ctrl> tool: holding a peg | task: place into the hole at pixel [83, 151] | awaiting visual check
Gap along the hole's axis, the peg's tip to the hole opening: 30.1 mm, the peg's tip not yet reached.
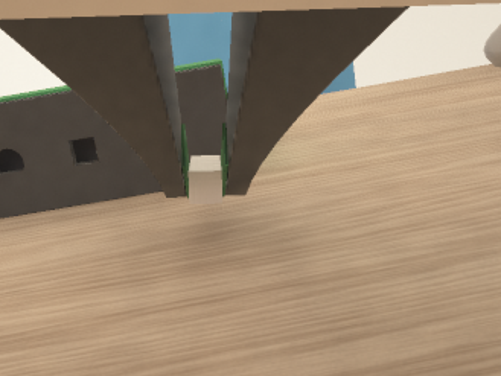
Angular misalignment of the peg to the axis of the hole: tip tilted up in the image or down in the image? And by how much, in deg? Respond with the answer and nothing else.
Down, 3°
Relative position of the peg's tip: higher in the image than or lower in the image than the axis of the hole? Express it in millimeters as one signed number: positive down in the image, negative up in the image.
0.0
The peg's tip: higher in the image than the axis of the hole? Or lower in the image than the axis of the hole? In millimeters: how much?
0.0 mm
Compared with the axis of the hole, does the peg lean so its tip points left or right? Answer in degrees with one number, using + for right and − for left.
0
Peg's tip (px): (205, 169)
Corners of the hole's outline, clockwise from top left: (68, 141), (93, 137), (98, 161), (74, 165)
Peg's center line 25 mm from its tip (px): (205, 185)
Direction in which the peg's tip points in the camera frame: [0.00, -0.17, 0.99]
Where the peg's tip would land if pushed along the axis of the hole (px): (205, 151)
